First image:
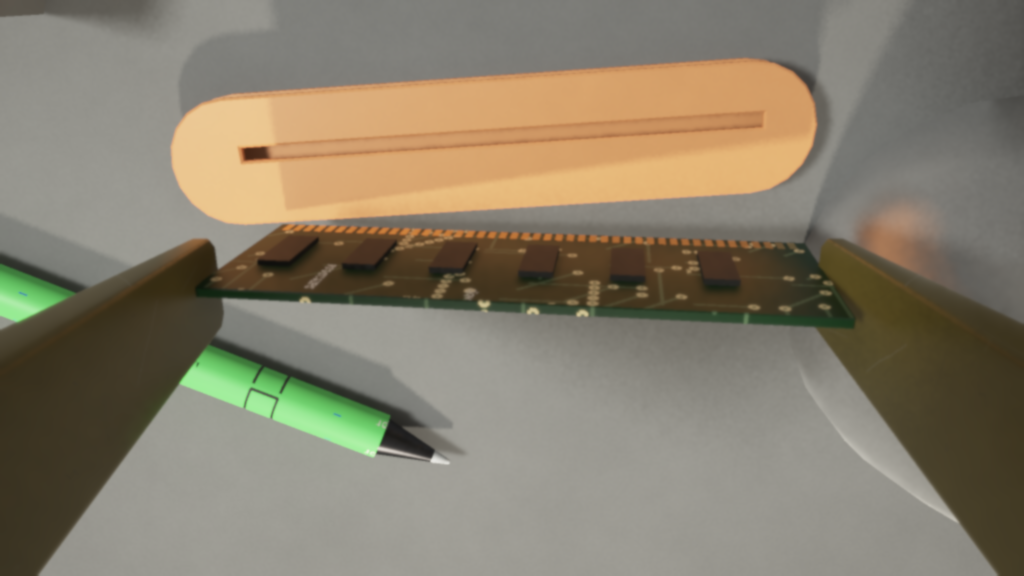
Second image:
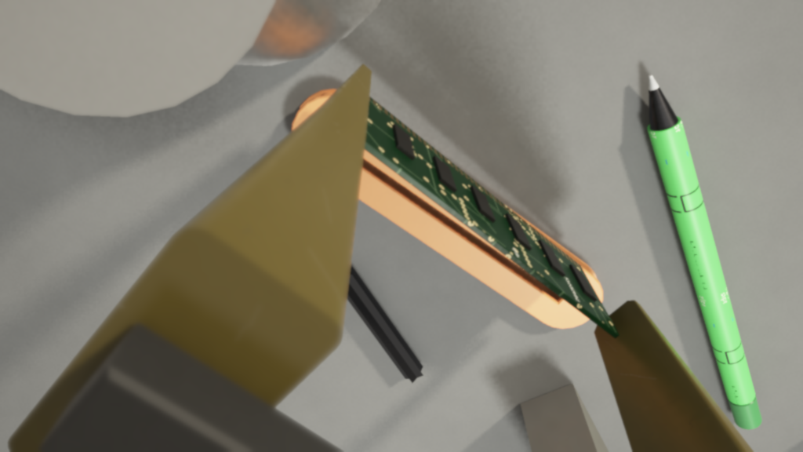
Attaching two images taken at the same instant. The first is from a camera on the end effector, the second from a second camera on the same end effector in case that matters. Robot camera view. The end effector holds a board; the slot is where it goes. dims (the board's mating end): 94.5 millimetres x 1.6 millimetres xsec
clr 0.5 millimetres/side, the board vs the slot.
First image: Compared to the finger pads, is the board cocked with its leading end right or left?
right
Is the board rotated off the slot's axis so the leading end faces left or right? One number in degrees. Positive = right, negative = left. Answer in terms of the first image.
6
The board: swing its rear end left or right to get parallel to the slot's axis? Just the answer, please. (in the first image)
right
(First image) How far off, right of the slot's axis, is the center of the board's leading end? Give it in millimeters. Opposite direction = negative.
6.5
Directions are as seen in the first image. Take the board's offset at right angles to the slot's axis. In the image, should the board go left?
Yes
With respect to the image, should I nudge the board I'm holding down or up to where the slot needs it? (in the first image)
up
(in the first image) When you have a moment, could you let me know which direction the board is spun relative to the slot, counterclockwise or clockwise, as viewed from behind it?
Clockwise
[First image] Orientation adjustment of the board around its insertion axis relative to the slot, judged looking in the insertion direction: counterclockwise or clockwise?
counterclockwise
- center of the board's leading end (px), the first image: (533,237)
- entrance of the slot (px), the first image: (498,137)
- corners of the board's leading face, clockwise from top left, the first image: (295,224), (790,242), (789,250), (296,232)
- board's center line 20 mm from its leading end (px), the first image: (520,274)
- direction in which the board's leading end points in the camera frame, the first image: [0.13, -0.35, 0.93]
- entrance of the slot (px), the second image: (450,223)
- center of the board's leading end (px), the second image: (474,183)
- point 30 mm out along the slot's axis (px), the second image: (458,275)
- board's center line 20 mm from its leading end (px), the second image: (488,218)
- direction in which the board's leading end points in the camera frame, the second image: [-0.09, -0.52, 0.85]
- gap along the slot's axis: 7.1 mm
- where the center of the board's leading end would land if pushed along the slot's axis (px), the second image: (472,174)
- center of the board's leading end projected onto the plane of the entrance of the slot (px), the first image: (534,225)
